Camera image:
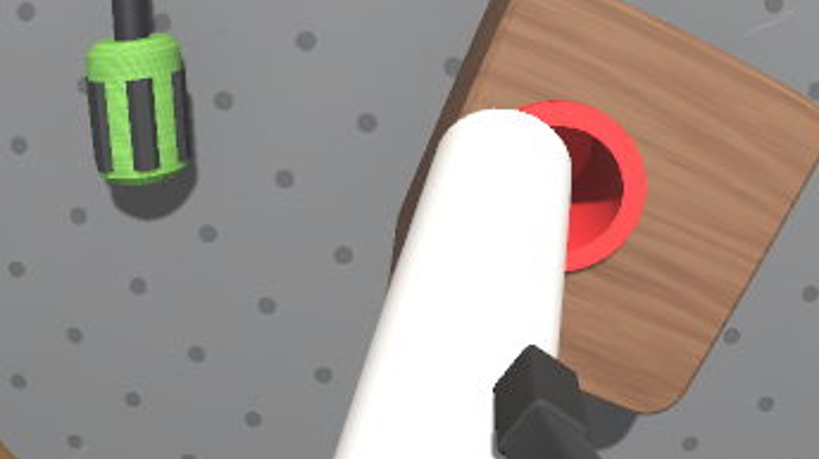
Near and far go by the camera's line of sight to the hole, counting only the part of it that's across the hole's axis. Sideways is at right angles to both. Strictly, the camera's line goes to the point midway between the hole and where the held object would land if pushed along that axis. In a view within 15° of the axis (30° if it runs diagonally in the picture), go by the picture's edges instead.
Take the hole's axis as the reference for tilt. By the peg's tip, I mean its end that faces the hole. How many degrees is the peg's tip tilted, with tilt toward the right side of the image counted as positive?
12°
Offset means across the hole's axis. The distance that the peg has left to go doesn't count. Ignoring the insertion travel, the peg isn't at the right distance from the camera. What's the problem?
It's too close to the camera.
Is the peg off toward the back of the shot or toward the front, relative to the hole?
Toward the front
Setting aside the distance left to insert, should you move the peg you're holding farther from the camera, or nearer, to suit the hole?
Farther
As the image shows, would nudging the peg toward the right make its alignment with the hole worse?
No
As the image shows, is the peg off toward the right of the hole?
No
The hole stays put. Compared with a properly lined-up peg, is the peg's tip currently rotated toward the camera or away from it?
The tip is rotated 9° toward the camera.
